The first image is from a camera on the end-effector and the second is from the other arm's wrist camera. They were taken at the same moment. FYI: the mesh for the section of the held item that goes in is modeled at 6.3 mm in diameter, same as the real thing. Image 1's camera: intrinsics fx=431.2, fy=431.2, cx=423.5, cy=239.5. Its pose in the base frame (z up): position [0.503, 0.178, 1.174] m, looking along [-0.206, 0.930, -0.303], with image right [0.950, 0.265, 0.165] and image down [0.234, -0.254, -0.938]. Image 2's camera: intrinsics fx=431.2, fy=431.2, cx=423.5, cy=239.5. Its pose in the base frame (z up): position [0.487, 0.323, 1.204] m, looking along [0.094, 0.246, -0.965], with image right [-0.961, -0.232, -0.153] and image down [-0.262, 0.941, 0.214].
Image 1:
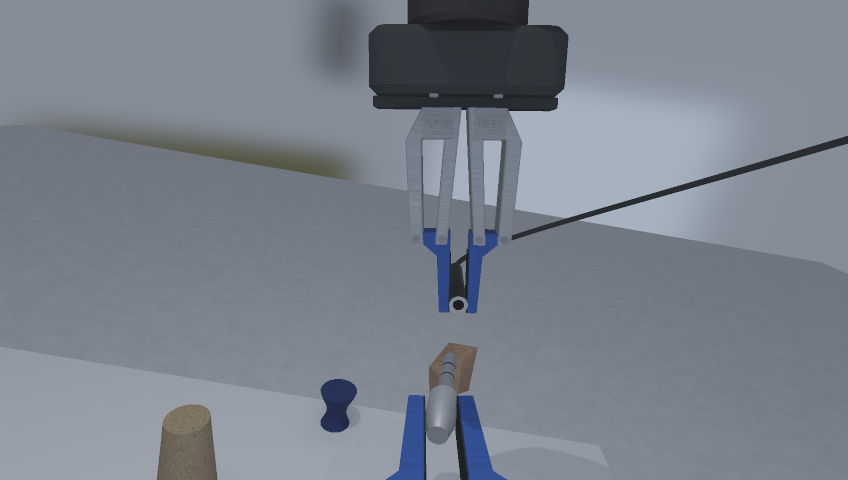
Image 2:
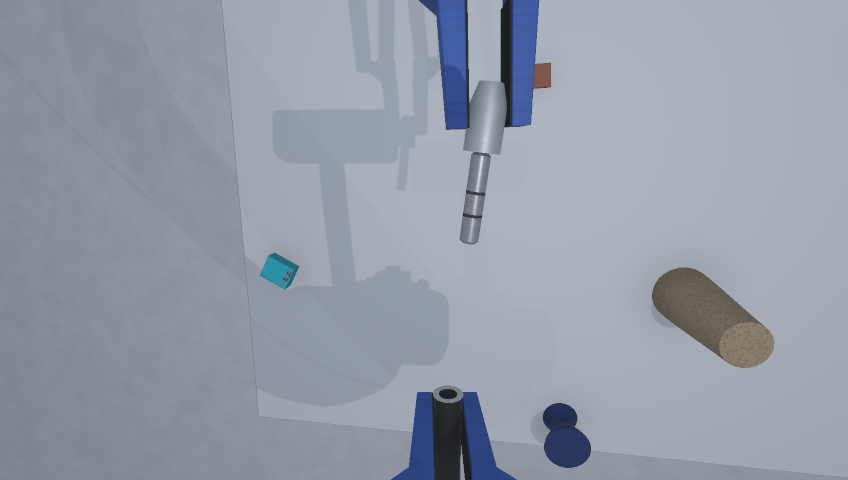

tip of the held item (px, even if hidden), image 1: [450, 357]
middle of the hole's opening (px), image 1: [458, 305]
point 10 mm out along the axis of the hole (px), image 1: [459, 312]
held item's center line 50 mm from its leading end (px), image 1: [437, 432]
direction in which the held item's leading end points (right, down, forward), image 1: [0.15, -0.29, 0.95]
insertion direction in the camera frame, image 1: [0.03, -0.30, 0.95]
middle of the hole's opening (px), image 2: [448, 393]
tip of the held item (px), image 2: [468, 242]
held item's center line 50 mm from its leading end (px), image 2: [490, 87]
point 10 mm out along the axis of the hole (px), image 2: [448, 369]
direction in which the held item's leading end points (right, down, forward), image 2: [-0.12, 0.97, 0.22]
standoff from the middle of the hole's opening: 57.0 mm
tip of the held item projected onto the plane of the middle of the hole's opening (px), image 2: [464, 394]
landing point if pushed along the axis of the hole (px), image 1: [448, 304]
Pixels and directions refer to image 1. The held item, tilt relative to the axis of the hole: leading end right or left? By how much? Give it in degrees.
right, 6.6°
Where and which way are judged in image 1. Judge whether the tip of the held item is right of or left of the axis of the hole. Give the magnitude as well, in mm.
left, 6.1 mm
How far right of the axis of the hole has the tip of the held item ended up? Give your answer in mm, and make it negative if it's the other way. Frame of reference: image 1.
-6.1
